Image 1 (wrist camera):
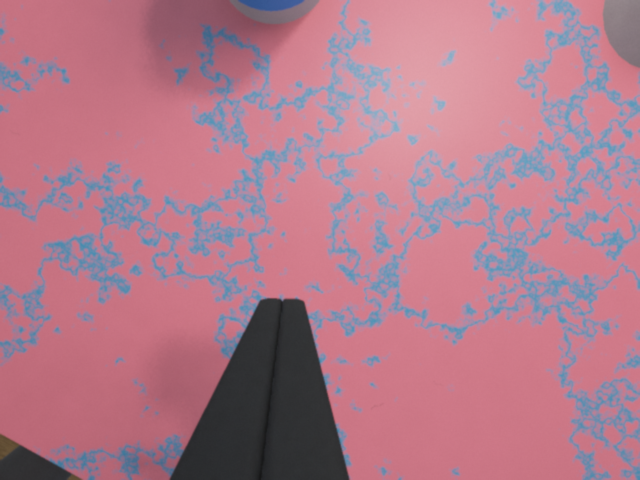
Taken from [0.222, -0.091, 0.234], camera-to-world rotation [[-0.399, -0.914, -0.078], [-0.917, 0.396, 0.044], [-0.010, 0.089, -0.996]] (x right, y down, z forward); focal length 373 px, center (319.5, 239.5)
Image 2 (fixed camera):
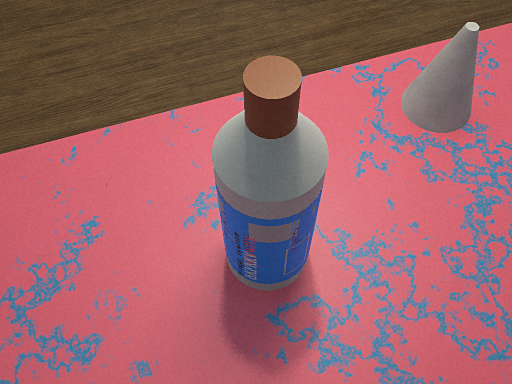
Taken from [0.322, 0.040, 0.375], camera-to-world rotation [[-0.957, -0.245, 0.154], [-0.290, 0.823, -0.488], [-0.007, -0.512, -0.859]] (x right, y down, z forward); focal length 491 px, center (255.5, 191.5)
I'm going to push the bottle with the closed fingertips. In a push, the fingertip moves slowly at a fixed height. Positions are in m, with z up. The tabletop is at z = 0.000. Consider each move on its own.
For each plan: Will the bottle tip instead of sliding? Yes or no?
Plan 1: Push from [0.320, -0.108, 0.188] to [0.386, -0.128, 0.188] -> Yes
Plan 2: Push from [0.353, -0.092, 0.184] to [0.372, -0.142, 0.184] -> Yes
